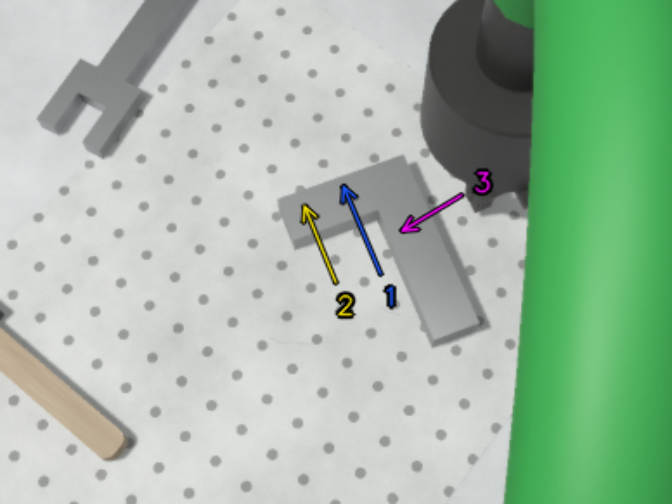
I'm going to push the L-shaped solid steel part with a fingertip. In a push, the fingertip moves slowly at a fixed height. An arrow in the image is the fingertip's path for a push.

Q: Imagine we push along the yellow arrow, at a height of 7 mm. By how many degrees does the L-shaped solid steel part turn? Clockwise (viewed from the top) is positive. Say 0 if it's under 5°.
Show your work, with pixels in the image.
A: The push goes from (335, 282) to (304, 206).
In the image, it goes mostly up.
The center of mass is at (388, 236).
The push's line passes left of the center of mass.
Pushing up, left of the center of mass, turns it clockwise.
Answer: 22
